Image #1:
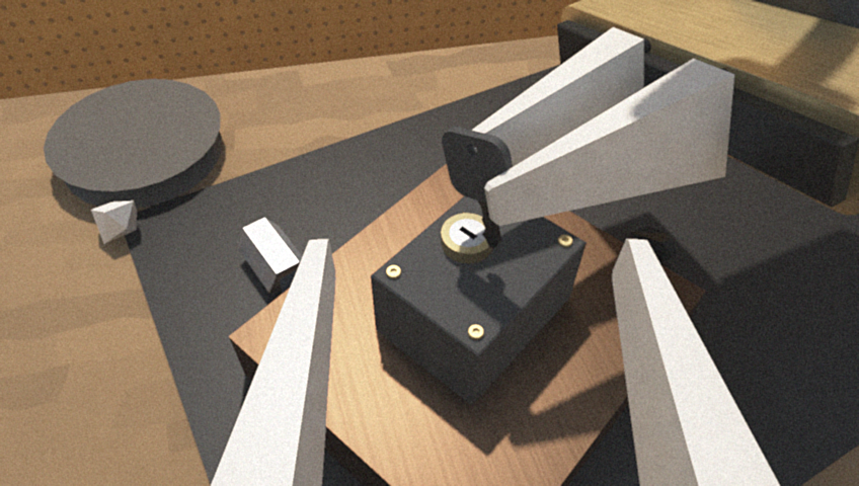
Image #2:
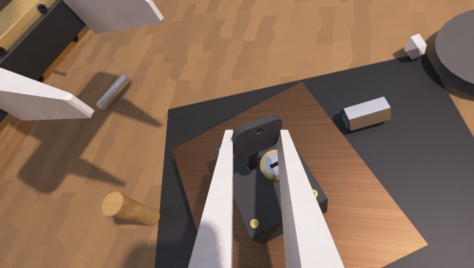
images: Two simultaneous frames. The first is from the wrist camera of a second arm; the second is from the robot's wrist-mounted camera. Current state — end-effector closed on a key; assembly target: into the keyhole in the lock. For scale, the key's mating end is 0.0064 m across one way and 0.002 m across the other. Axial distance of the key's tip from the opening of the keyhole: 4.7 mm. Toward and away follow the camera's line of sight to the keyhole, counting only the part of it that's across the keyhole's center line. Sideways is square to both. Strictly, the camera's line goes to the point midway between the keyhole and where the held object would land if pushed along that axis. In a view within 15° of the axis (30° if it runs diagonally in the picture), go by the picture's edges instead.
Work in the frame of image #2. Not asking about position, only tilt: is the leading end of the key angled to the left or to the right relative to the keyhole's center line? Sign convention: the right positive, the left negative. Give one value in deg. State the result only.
-16.8
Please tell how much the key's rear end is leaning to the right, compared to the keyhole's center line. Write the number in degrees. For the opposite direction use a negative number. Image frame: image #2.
16.8
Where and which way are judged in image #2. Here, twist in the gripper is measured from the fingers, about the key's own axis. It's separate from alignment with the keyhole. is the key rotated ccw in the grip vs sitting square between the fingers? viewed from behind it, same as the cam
yes
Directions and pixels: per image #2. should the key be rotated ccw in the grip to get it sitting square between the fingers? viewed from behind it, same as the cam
no
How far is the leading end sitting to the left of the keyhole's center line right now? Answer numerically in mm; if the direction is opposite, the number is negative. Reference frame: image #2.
12
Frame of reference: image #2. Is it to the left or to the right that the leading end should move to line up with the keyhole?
right
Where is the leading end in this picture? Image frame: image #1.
(493, 246)
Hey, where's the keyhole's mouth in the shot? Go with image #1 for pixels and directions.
(468, 232)
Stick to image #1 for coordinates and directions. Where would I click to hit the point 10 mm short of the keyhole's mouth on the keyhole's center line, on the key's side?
(469, 213)
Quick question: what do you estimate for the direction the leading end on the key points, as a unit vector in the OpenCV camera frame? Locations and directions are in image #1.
[0.20, 0.77, 0.61]
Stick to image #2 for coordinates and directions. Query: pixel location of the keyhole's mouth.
(275, 164)
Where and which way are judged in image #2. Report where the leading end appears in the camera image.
(253, 167)
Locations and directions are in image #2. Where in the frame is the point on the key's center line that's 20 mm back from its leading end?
(255, 149)
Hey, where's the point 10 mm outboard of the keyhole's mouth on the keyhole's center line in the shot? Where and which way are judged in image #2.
(273, 157)
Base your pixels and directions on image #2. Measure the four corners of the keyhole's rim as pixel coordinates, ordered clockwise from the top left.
(269, 165), (280, 159), (282, 163), (271, 168)
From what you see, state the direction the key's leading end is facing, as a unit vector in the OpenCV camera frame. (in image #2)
[0.00, 0.57, 0.82]
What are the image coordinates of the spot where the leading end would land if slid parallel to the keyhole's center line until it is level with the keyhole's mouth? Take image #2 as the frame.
(255, 170)
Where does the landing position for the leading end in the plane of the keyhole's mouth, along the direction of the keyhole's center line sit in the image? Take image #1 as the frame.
(492, 255)
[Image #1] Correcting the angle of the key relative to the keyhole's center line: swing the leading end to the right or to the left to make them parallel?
left
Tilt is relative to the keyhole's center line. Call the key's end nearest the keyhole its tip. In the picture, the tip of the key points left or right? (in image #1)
right
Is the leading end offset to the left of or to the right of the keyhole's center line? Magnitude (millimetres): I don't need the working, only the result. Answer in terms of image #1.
9 mm right
